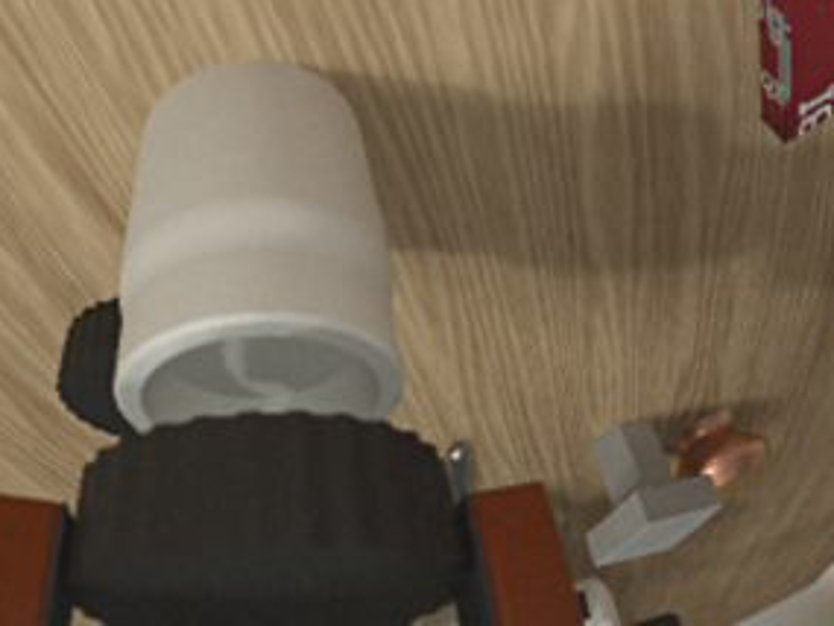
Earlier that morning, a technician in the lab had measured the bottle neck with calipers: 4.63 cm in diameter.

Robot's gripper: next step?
It's lined up and straight, so slide it straight on.

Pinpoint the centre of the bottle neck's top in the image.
[260, 404]

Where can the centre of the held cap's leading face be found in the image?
[264, 497]

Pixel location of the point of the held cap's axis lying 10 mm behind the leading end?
[265, 557]

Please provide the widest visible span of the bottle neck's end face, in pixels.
281

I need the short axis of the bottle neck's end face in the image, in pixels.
142

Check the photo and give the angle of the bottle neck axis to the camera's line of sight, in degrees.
58

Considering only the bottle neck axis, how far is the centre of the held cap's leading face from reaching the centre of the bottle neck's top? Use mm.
17.5 mm

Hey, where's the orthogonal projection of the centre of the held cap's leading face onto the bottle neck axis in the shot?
[263, 498]

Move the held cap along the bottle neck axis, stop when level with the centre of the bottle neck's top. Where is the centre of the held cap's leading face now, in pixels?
[260, 402]
